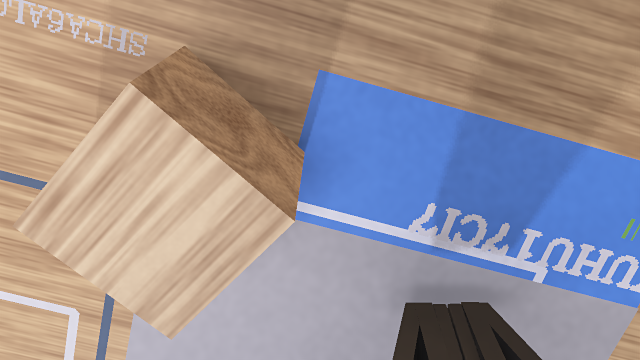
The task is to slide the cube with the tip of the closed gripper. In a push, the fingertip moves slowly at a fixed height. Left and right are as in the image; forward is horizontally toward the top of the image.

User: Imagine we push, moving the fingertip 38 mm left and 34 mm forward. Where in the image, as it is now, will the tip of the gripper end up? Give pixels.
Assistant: (224, 147)

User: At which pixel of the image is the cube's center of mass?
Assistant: (178, 184)

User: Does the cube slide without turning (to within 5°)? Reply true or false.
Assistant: false
